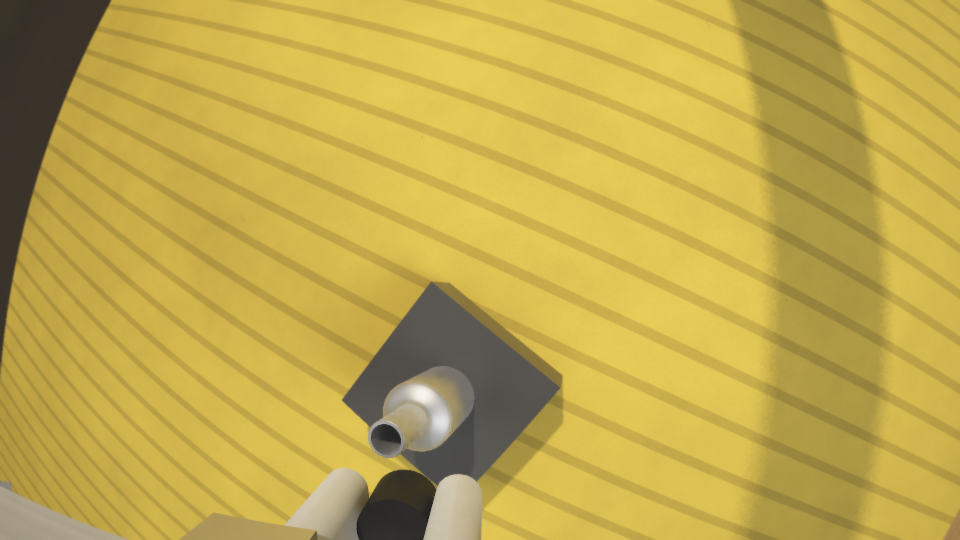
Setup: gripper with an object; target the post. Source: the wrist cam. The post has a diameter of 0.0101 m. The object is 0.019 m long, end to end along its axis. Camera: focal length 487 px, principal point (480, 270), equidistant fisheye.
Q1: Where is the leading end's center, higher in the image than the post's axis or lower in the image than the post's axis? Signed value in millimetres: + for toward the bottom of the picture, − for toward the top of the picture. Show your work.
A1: Leading end at (406, 498), post at (385, 439)
Gap along the axis ≈ 1.6 mm
Pushed straight on, it lands at (408, 496)
Its miss has a component of 54.1 px toward the bottom of the picture
Scale that way ≈ 3.64 px/mm
Offset = 54.1 / 3.64 = 14.9 mm
Answer: 14.9

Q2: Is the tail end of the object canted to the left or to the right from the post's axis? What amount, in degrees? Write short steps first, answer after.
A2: Leading end at (406, 498)
10 mm back along its center line: (399, 515)
If it were straight, that would be at (392, 514)
The difference has a component of 7.4 px to the right
At about 4.08 px/mm, that's 7.4 / 4.08 = 1.8 mm
Its tail end leans asin(1.8 / 10) = 10° that way, so its leading end points to the left
Answer: right, 10°

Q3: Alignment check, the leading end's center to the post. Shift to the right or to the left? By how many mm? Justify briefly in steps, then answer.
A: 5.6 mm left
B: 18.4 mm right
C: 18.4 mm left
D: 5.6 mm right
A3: Leading end at (406, 498), post at (385, 439)
Gap along the axis ≈ 1.6 mm
Pushed straight on, it lands at (408, 496)
Its miss has a component of 20.9 px to the right
Scale that way ≈ 3.74 px/mm
Offset = 20.9 / 3.74 = 5.6 mm
Answer: A
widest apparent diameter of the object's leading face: 65 px
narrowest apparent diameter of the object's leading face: 56 px
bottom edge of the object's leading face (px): (407, 526)
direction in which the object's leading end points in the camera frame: [0.02, 0.04, 1.00]
